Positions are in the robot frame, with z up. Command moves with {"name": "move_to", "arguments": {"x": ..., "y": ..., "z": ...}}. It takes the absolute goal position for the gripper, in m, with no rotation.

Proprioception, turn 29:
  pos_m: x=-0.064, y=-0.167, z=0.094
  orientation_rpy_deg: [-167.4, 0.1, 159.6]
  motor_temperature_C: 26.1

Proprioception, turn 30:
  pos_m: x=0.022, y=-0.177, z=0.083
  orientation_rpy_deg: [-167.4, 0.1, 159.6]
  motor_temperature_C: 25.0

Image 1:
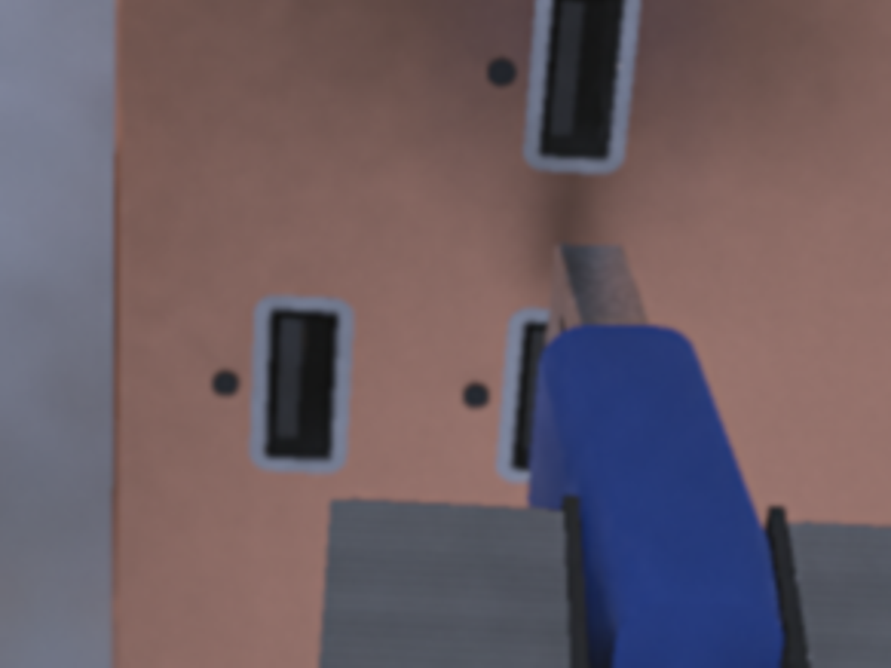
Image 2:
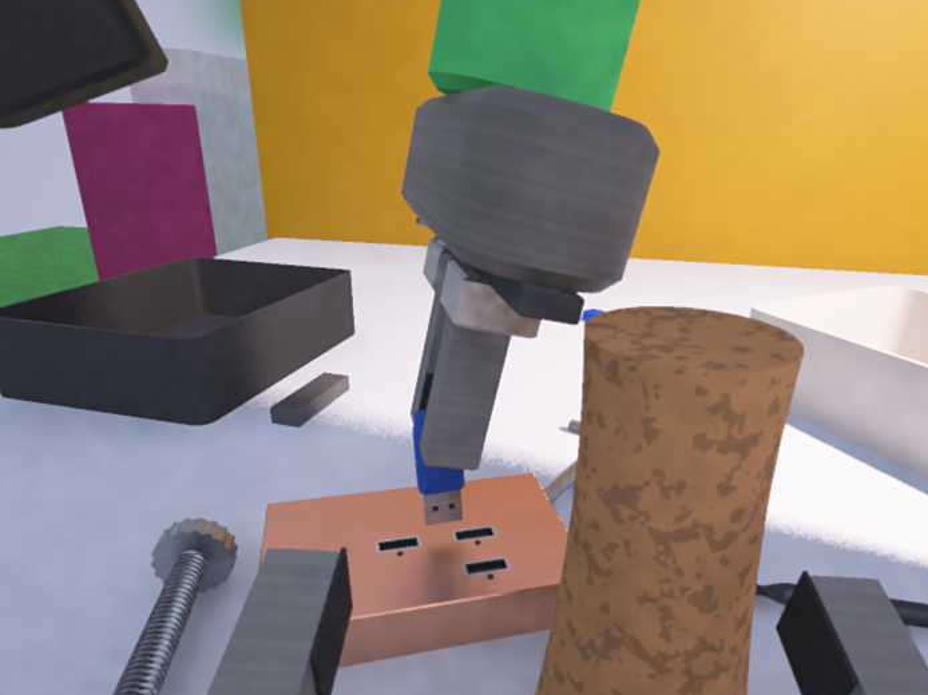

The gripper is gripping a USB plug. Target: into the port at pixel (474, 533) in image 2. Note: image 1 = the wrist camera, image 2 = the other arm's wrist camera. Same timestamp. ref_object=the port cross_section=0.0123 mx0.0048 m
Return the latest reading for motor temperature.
25.0 C
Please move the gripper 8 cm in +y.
{"name": "move_to", "arguments": {"x": 0.022, "y": -0.097, "z": 0.083}}
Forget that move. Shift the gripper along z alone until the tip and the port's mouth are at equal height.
{"name": "move_to", "arguments": {"x": 0.022, "y": -0.177, "z": 0.077}}
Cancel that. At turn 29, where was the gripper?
x=-0.064, y=-0.167, z=0.094
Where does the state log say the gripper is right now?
x=0.022, y=-0.177, z=0.083
